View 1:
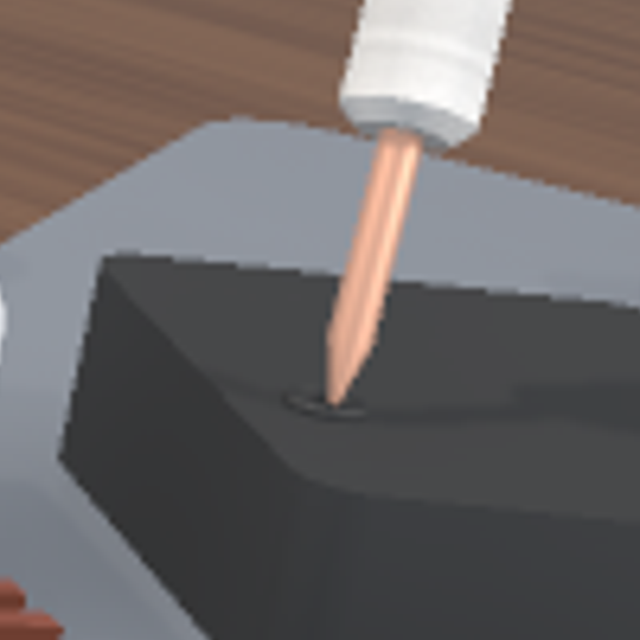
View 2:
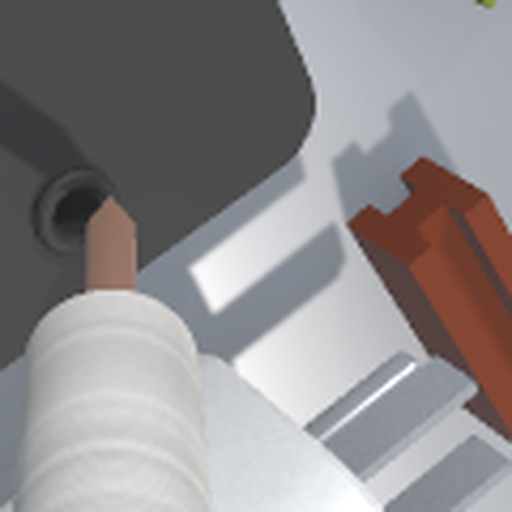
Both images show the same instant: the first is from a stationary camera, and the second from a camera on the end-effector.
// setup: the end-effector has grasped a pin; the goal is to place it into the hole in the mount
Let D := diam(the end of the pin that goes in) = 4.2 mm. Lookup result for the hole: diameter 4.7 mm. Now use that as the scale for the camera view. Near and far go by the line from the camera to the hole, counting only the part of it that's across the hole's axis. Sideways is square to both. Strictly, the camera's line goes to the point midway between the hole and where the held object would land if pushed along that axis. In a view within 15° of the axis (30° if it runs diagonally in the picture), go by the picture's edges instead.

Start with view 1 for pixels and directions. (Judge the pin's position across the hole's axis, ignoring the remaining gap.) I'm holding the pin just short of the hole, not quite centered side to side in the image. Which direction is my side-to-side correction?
Leftward.

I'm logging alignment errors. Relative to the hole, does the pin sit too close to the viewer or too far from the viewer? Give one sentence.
It sits too close to the viewer.

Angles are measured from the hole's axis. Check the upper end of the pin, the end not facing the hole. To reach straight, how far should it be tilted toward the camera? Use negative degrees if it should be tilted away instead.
28°

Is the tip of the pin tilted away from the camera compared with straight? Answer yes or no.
no

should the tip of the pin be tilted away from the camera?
yes
